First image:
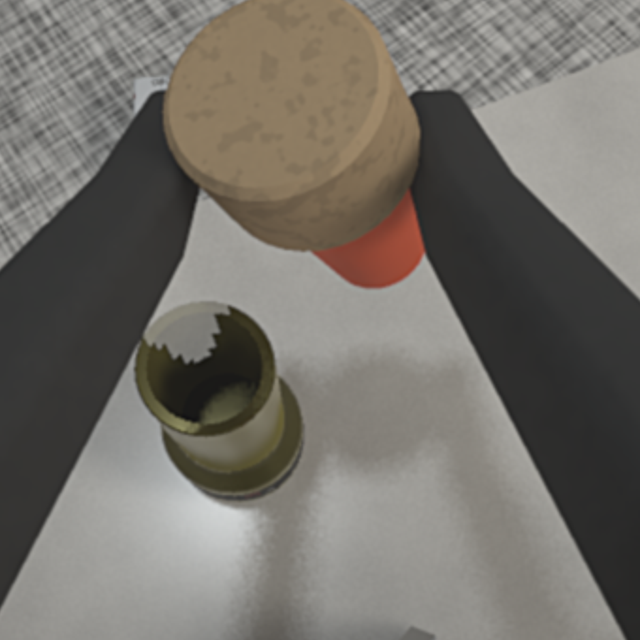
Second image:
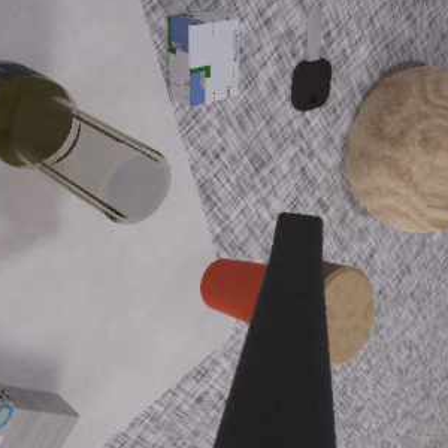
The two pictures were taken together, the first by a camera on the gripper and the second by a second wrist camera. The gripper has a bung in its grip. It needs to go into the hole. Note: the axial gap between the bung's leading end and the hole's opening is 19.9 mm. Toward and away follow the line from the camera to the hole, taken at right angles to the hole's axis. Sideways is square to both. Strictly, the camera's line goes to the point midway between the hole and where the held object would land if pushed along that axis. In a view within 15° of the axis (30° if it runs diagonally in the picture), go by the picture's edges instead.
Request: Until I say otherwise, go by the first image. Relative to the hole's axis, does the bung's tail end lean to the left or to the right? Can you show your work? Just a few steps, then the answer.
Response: Leading end at [376, 239]
30 mm back along its center line: [316, 152]
If it were straight, that would be at [393, 146]
The difference has a component of 76.0 px to the left
At about 8.88 px/mm, that's 76.0 / 8.88 = 8.6 mm
Its tail end leans asin(8.6 / 30) = 17° that way, so its leading end points to the right
So: Left
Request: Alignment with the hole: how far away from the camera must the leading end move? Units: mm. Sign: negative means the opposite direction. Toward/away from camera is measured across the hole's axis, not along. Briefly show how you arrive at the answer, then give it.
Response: The first image: leading end at [376, 239], hole at [204, 367]
The second image: leading end at [221, 283], hole at [137, 187]
Let g be the gap along the axis, d the offset away from the first image's camera, and s the offset to the right in the first image
s ≈ 26.5 mm
In the first image it looks 6.3 mm out along the axis: 0.24 g + 0.9 d - 0.35 s = 6.3
In the second image it looks 33.3 mm out along the axis: 0.66 g + 0.54 d + 0.52 s = 33.3
Solving: g = 19.7 mm, d = 12.0 mm
So: -12.0
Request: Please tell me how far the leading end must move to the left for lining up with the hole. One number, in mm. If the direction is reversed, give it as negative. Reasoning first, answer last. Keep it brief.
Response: Leading end at [376, 239], hole at [204, 367]
Gap along the axis ≈ 19.9 mm
Pushed straight in, it lands at [368, 282]
Its miss has a component of 171.1 px to the right
Scale that way ≈ 6.45 px/mm
Offset = 171.1 / 6.45 = 26.5 mm
So: 26.5
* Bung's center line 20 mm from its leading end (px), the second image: [270, 297]
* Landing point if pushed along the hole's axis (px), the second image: [177, 255]
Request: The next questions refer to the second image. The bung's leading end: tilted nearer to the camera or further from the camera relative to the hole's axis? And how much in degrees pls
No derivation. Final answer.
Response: 11 degrees further
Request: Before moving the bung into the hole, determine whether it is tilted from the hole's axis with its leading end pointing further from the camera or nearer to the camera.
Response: Further
